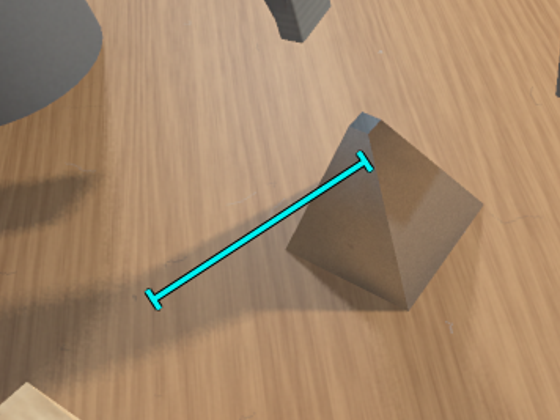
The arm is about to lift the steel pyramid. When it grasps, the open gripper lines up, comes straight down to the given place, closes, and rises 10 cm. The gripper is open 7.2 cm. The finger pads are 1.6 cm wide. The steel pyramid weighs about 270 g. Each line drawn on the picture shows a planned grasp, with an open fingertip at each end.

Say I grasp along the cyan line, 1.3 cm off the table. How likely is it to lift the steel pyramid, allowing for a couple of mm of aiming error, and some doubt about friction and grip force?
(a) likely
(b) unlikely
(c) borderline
b
